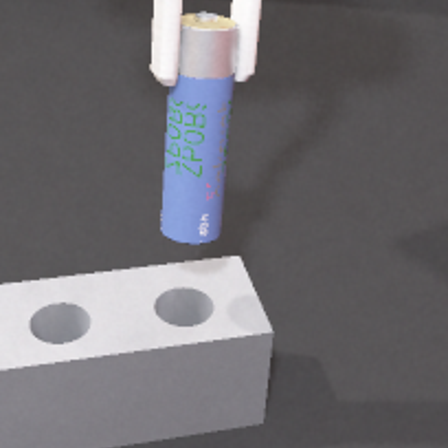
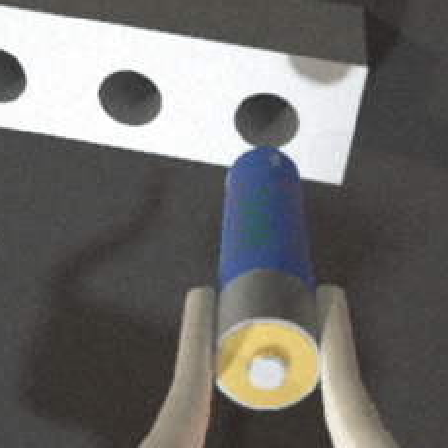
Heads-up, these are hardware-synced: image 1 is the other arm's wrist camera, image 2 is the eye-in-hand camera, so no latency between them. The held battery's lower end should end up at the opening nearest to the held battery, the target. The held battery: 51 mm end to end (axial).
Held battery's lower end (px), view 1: (190, 231)
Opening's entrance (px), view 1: (184, 306)
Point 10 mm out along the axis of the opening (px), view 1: (185, 275)
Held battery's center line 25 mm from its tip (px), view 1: (197, 131)
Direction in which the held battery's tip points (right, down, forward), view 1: [-0.06, 0.90, 0.43]
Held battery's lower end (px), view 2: (263, 179)
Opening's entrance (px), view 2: (266, 121)
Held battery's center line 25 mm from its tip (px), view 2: (264, 253)
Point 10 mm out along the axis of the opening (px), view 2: (262, 147)
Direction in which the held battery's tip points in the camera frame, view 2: [0.00, -0.29, 0.96]
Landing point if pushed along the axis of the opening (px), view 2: (273, 118)
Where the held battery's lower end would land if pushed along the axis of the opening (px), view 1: (188, 302)

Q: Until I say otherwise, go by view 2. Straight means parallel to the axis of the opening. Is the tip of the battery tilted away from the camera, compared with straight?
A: Yes

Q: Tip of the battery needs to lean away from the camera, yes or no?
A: No

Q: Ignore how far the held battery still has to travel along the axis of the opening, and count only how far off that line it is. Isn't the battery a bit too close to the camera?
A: Yes

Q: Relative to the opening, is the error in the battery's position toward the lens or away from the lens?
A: Toward the lens

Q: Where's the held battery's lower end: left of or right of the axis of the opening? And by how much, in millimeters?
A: 1.4 mm right

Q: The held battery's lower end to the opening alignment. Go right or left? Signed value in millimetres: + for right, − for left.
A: -1.4

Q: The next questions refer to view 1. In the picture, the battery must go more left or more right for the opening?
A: More left
